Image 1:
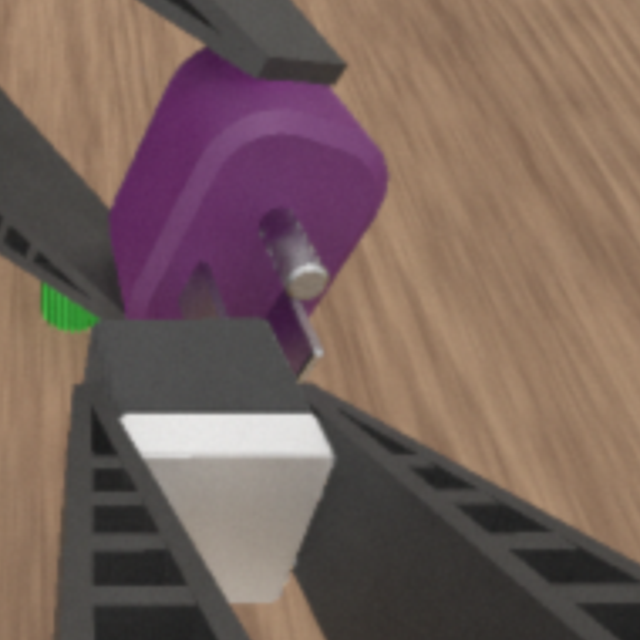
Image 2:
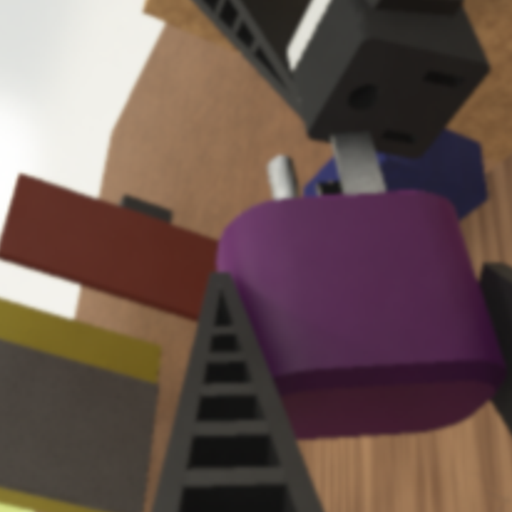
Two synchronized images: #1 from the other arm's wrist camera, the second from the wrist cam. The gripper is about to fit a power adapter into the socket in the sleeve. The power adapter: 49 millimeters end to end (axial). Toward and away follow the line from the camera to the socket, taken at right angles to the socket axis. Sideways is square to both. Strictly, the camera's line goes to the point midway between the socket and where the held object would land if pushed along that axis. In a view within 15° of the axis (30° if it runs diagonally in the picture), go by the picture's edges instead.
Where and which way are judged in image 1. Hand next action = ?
Tilt the power adapter's back end 2° to the left and 4° nearer to the camera, pivoting on its tip. Twist it 16° clockwise, as seen from its back end. Move the power adapter 15.9 mm to the left and 1.8 mm further from the camera. Then slide it straight in.
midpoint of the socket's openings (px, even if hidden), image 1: x=164, y=397
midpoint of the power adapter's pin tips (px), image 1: x=281, y=325
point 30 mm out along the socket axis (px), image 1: x=124, y=272
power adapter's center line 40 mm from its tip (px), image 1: x=221, y=187
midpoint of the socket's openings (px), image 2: x=394, y=104
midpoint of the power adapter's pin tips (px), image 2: x=312, y=160
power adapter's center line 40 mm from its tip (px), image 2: x=356, y=357
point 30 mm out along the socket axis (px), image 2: x=439, y=239
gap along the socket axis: 2.5 mm
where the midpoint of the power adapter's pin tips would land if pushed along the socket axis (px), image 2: x=310, y=151
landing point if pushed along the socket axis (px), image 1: x=287, y=337
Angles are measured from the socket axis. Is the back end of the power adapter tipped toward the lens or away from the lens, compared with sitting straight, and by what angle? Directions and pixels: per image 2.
Away from the lens, 5°
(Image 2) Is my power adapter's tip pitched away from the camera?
No.
